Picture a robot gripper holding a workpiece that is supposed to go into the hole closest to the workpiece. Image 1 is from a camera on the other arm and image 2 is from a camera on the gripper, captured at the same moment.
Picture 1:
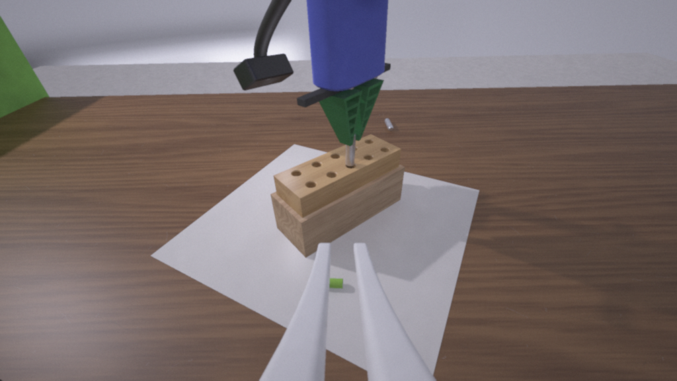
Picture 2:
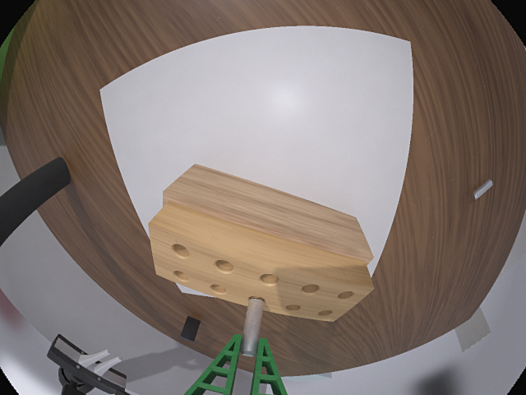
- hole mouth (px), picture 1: [351, 165]
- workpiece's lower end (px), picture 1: [349, 164]
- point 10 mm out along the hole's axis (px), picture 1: [351, 156]
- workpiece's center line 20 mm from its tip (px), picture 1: [350, 147]
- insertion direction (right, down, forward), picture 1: [0.02, 0.80, 0.60]
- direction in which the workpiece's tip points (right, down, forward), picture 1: [-0.01, 0.78, 0.62]
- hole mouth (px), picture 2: [256, 300]
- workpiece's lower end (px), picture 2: [256, 300]
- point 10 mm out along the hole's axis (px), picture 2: [254, 314]
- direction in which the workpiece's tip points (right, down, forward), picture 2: [0.11, -0.56, 0.82]
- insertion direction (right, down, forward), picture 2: [0.11, -0.53, 0.84]
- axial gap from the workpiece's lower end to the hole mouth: 0.02 cm
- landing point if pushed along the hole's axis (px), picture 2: [256, 299]
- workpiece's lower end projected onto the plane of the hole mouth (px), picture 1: [349, 165]
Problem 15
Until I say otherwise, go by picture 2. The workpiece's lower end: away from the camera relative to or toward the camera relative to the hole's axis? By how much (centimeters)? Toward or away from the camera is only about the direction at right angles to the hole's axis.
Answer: toward, 0.13 cm
